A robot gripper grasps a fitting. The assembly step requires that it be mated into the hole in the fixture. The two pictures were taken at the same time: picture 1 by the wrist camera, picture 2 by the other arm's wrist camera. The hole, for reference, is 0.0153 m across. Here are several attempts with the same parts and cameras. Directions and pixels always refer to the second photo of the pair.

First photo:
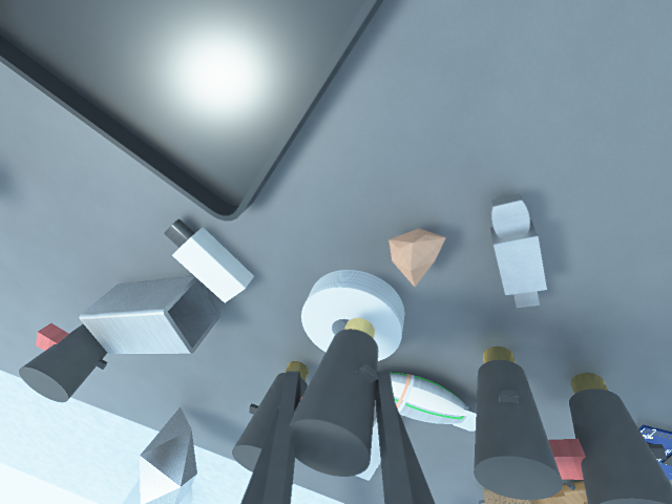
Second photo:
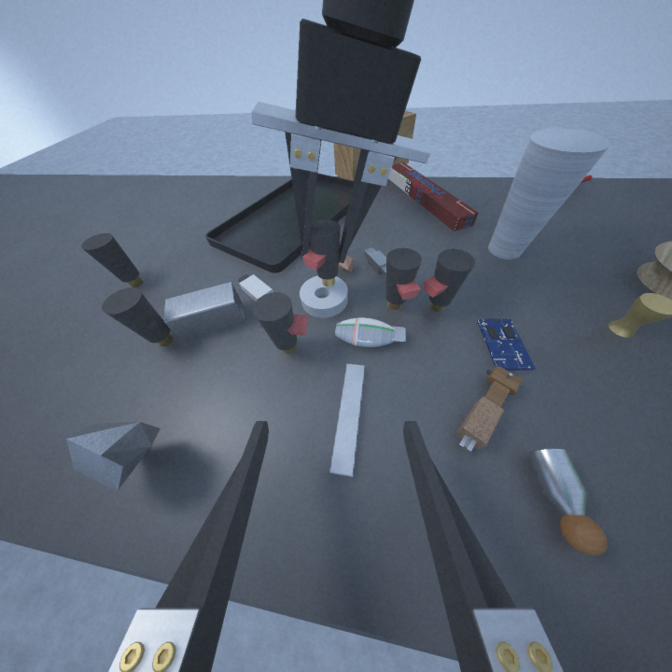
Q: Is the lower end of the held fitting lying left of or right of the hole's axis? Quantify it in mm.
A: 7.7 mm right

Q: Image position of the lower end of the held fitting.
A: (328, 282)

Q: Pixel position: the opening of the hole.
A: (322, 292)

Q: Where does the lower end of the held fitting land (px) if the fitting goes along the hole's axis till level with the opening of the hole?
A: (329, 286)

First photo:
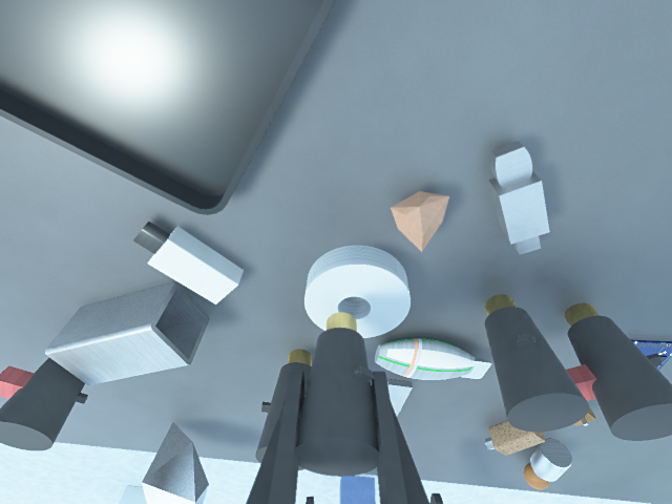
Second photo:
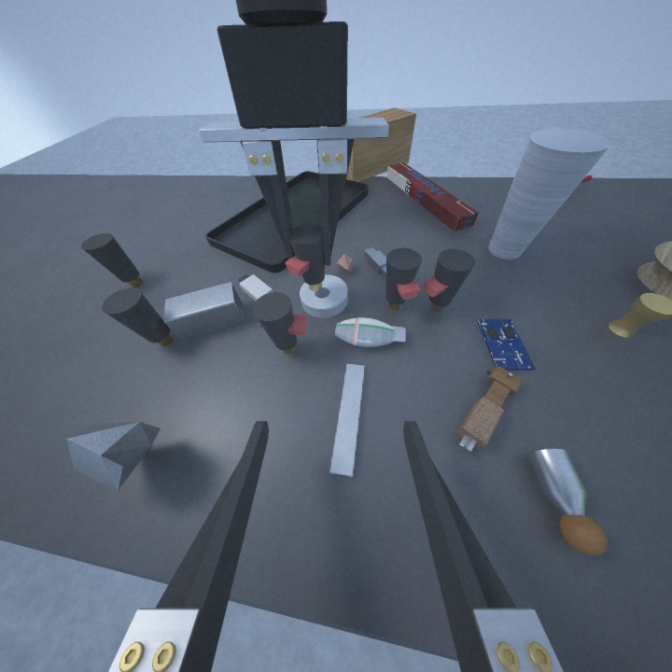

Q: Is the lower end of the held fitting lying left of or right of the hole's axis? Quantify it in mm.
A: 5.5 mm left

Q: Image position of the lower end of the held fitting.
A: (315, 286)

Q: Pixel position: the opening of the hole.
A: (322, 292)

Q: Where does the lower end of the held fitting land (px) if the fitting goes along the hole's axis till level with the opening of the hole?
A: (316, 292)

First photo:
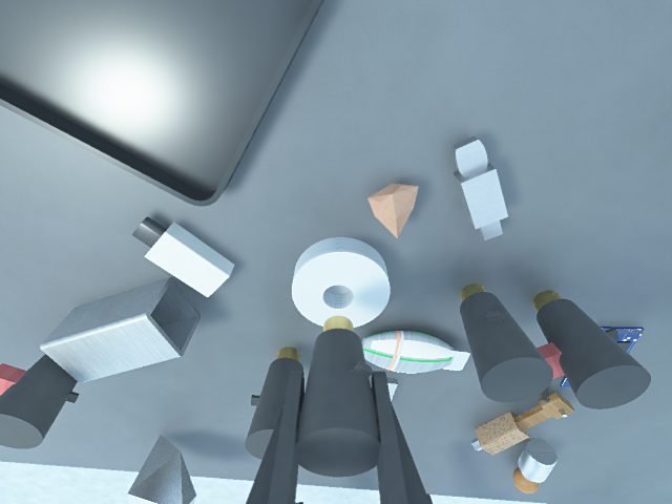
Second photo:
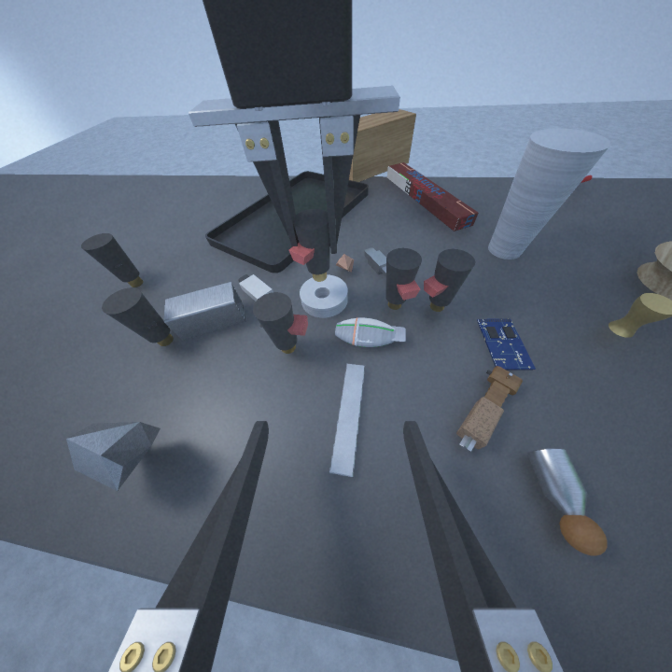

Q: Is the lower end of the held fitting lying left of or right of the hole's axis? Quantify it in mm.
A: 0.0 mm

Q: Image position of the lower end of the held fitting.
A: (320, 277)

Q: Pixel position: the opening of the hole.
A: (322, 292)

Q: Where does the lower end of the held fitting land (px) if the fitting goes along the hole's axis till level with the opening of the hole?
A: (322, 292)

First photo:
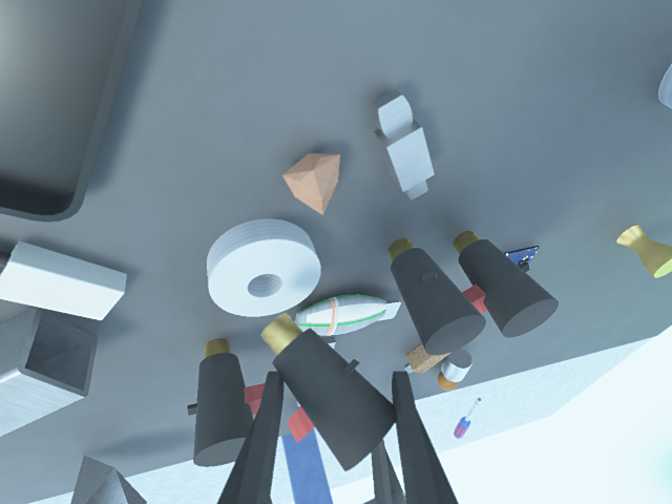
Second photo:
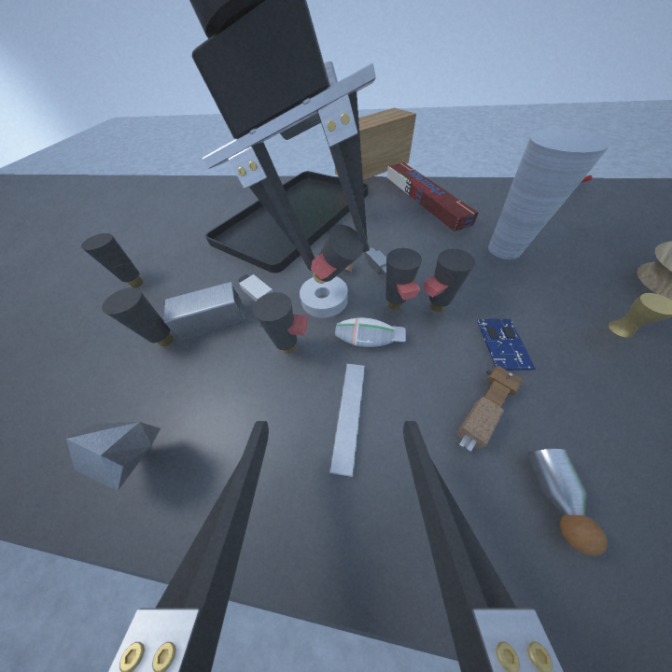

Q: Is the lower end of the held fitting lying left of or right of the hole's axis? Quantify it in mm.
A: 0.1 mm left

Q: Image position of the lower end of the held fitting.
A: (319, 277)

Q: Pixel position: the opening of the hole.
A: (322, 292)

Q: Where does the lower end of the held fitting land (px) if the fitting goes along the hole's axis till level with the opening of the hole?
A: (322, 293)

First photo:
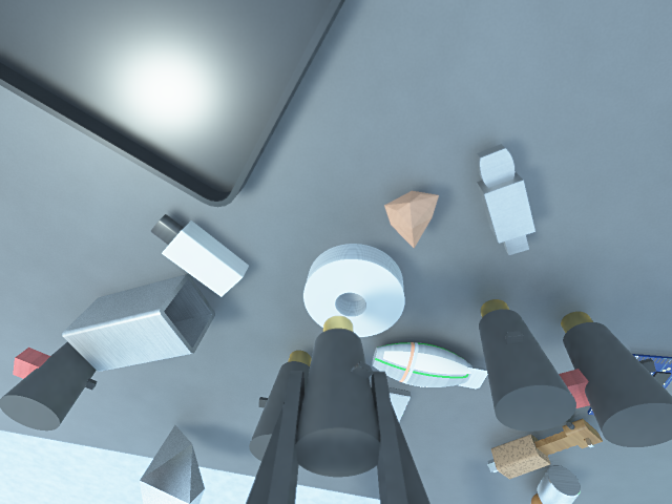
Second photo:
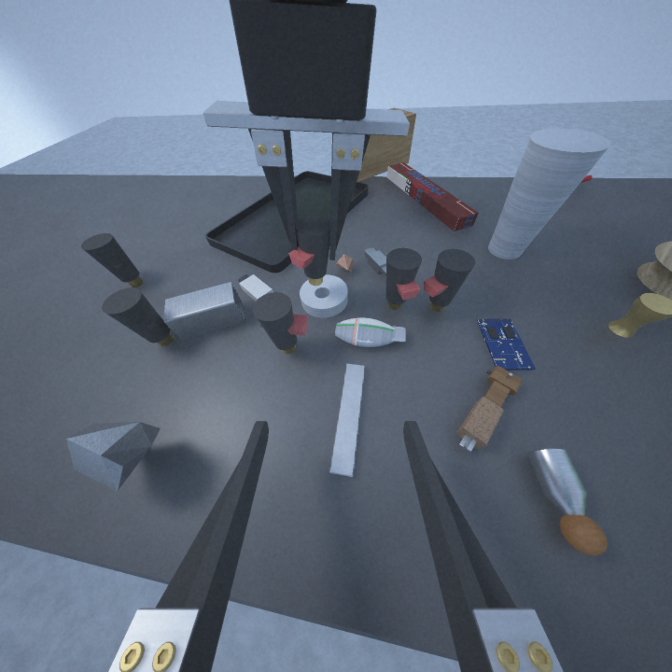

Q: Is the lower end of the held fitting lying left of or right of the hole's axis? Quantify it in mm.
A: 4.5 mm left

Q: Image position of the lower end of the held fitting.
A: (315, 281)

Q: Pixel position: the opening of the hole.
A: (322, 292)

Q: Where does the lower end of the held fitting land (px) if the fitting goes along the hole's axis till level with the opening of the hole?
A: (317, 292)

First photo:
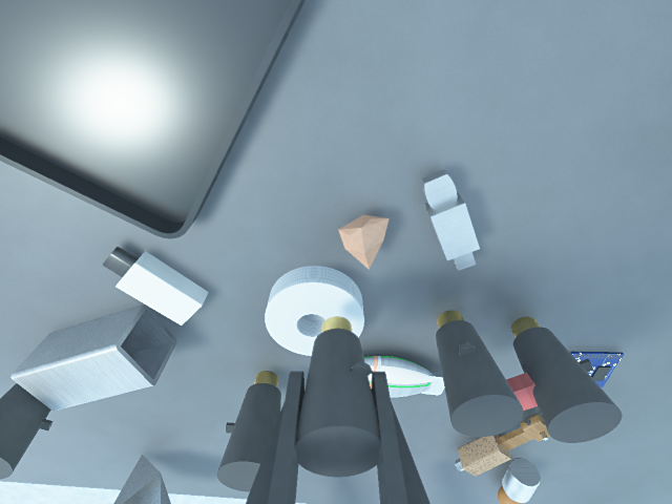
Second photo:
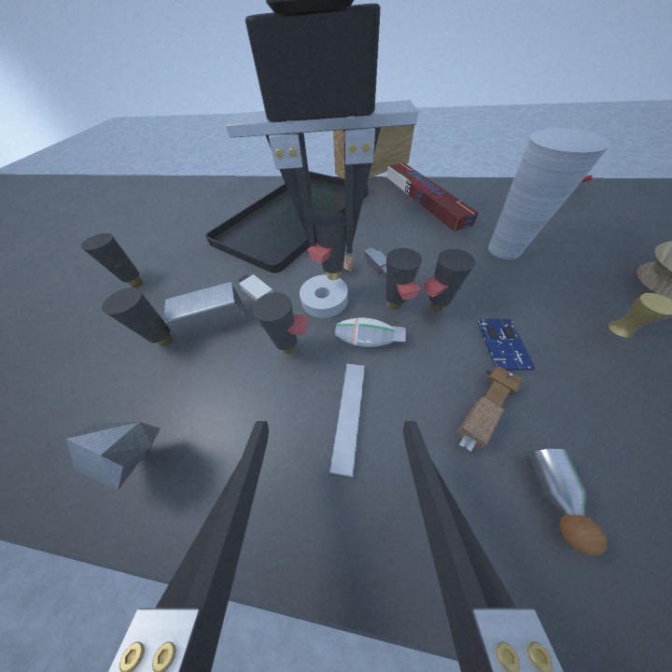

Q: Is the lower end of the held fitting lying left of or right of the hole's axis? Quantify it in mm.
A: 13.1 mm right

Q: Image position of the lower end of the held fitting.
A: (333, 276)

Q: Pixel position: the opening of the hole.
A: (322, 292)

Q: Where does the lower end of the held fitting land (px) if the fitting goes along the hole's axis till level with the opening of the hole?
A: (334, 284)
